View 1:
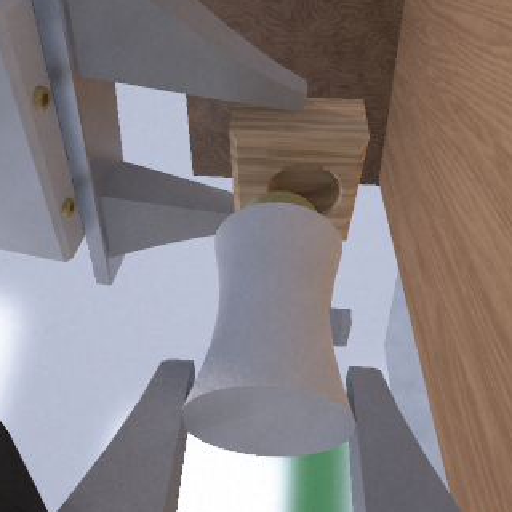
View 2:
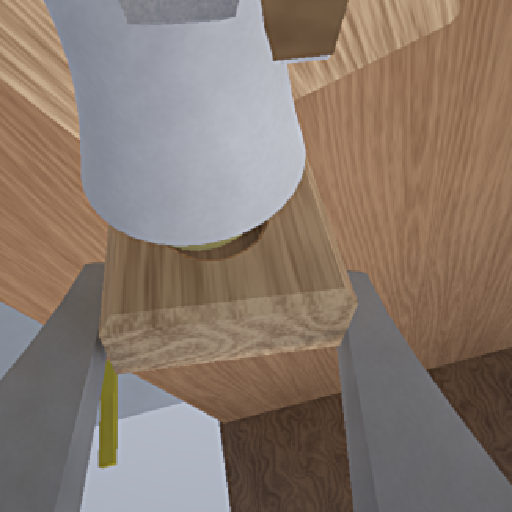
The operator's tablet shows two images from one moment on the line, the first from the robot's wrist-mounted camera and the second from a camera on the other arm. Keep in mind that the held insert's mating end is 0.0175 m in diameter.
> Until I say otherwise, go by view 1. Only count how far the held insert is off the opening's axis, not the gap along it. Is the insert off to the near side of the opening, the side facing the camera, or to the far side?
near

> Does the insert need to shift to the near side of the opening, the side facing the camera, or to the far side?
far

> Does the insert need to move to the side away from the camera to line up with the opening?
Yes

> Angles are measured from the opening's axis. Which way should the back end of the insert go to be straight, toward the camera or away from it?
Away from the camera, by 3°.

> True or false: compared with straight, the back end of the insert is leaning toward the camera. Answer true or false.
true

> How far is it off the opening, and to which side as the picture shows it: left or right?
6 mm to the left

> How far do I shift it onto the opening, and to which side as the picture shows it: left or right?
6 mm to the right
